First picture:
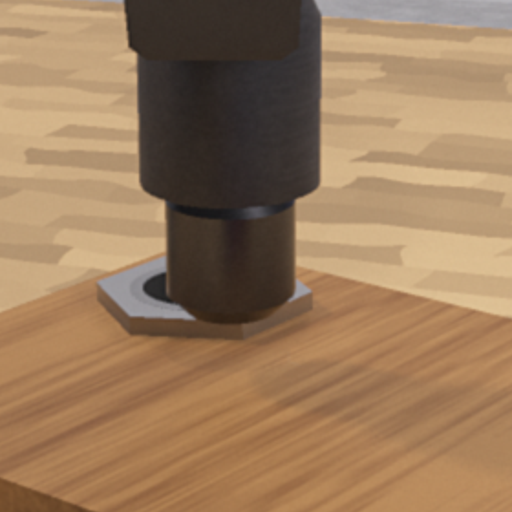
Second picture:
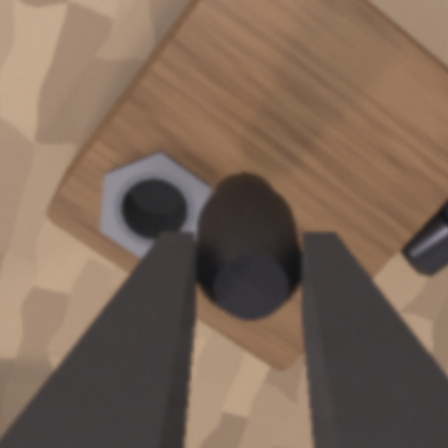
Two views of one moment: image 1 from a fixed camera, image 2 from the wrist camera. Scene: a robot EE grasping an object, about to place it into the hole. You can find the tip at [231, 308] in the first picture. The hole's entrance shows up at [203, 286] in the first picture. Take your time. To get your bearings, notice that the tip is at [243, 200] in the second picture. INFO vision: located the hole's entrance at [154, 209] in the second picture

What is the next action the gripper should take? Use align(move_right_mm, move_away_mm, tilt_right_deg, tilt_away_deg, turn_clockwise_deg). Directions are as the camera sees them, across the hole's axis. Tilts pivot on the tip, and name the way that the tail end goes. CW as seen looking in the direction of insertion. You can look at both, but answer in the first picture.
align(-3.0, 18.5, 0, 1, 0)
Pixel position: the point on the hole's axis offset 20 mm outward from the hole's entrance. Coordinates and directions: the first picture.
[201, 116]
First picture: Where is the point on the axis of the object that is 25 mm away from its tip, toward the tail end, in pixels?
[229, 76]
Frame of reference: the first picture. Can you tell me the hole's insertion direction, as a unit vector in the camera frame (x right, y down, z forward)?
[0.00, 0.96, 0.28]
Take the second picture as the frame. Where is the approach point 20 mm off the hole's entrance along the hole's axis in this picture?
[146, 251]
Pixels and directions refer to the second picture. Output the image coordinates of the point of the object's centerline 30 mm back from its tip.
[249, 266]
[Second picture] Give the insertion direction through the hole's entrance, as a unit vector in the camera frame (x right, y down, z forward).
[-0.02, -0.43, 0.90]
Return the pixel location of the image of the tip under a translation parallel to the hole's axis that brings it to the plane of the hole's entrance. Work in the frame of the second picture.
[243, 192]
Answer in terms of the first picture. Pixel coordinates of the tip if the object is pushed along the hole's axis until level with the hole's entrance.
[231, 343]
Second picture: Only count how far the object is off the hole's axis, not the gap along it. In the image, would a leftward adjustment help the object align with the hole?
Yes
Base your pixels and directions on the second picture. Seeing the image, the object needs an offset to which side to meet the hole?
The left
